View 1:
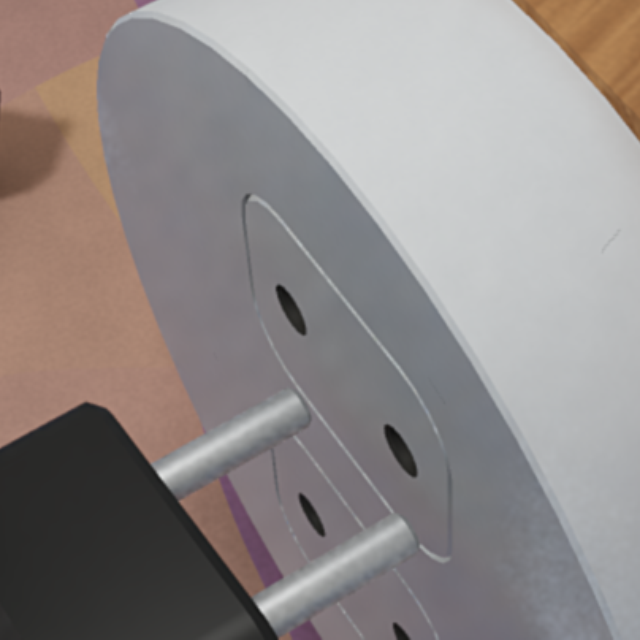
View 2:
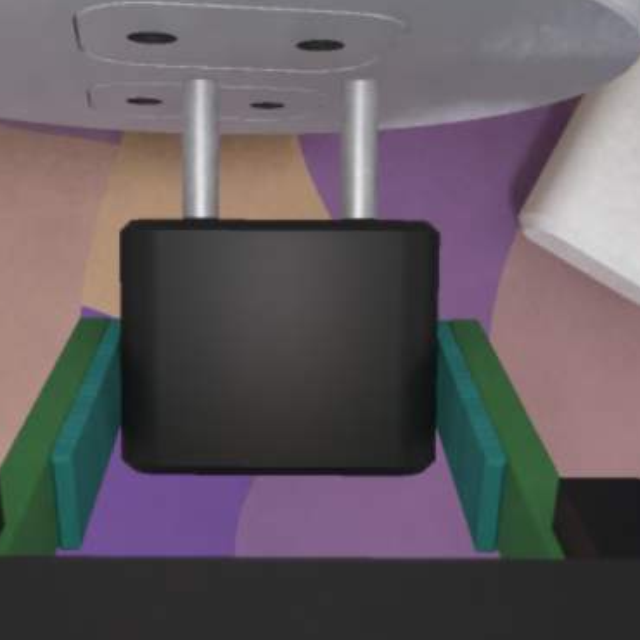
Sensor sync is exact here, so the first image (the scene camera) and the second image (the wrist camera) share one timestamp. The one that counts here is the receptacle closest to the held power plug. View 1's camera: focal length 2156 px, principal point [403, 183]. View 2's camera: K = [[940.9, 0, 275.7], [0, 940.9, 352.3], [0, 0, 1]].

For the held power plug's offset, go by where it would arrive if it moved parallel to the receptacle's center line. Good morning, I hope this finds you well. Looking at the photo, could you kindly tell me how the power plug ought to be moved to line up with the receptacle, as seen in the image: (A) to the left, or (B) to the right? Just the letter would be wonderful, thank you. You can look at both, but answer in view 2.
A
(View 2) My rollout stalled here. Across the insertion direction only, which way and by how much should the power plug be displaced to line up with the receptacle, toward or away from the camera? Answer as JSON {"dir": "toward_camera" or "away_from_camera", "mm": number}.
{"dir": "toward_camera", "mm": 5.9}
